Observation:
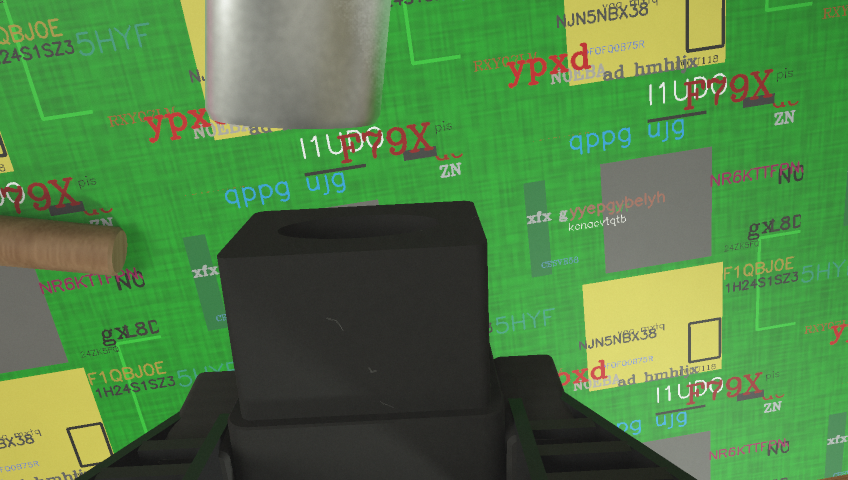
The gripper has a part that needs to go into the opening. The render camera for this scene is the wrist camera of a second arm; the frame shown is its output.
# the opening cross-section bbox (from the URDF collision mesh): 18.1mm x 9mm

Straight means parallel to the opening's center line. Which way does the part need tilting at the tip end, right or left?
Right
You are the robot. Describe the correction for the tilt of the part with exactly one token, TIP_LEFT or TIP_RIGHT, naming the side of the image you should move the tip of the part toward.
TIP_RIGHT
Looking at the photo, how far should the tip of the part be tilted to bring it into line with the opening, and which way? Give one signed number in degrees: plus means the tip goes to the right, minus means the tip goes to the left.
9°
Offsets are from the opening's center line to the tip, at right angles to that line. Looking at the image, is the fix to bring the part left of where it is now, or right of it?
The fix is to bring it right.
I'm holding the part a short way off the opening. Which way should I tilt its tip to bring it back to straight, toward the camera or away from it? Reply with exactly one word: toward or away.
toward
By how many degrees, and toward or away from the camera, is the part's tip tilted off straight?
5 degrees, away from the camera.
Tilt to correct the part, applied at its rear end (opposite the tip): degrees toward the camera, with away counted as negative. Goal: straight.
-5°
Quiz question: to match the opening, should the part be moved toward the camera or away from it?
Away from it
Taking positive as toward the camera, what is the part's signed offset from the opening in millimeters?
+3.9 mm
